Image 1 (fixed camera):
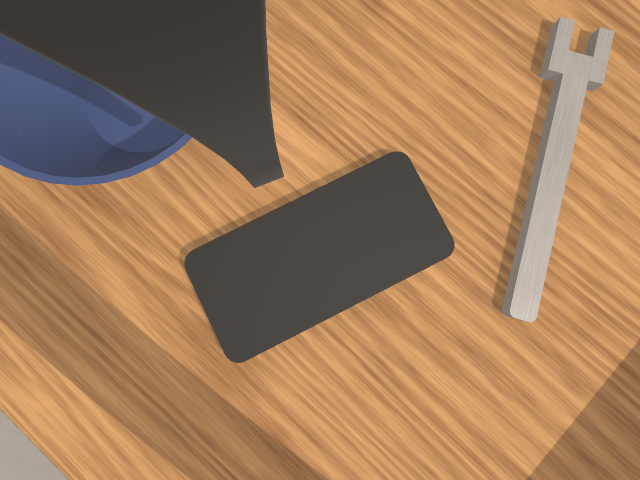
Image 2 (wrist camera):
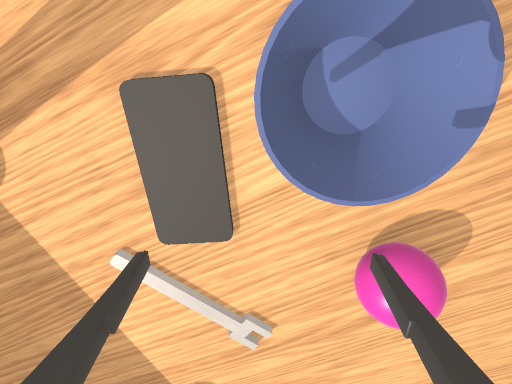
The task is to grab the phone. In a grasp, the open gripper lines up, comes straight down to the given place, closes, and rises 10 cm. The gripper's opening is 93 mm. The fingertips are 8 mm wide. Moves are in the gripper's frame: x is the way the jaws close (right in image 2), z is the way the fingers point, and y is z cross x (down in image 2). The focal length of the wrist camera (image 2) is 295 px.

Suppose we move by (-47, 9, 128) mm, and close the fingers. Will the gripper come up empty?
Yes

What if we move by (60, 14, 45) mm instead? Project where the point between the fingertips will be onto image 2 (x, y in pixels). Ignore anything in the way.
(363, 229)

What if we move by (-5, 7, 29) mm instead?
(249, 233)

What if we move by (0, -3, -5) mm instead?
(258, 259)

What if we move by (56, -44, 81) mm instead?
(353, 115)
